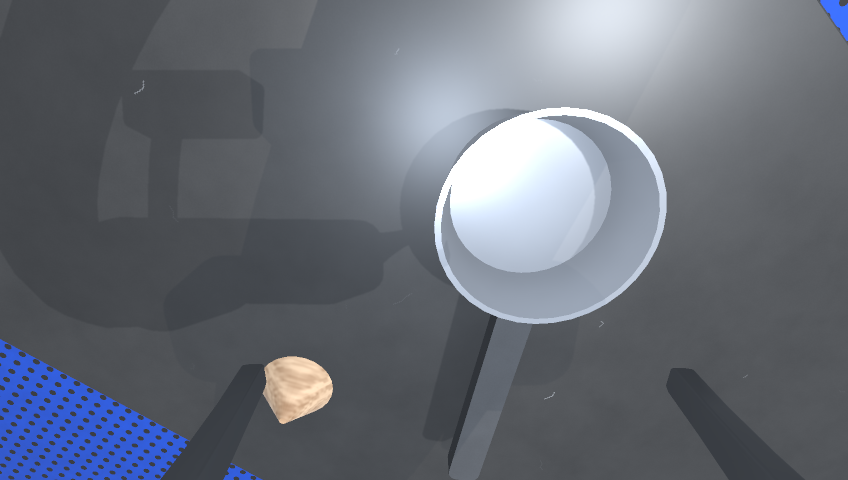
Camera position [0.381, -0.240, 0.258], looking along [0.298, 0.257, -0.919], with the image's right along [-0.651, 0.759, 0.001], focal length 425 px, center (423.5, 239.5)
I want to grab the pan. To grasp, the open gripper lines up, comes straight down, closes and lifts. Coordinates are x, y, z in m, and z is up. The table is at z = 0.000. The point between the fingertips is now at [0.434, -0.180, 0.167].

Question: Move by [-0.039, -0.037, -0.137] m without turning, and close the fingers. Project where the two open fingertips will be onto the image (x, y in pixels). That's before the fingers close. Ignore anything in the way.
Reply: [336, 110] and [547, 113]

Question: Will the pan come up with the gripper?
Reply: No

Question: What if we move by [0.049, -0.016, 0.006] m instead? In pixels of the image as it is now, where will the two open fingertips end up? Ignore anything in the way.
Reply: [116, 465] and [502, 468]

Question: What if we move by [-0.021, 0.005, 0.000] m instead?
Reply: [326, 335] and [747, 340]

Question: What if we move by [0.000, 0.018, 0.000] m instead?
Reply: [318, 406] and [706, 409]

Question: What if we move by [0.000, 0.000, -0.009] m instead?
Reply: [275, 353] and [652, 357]

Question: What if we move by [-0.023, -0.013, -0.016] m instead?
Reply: [290, 262] and [678, 266]

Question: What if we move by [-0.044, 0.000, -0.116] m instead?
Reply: [394, 157] and [616, 160]
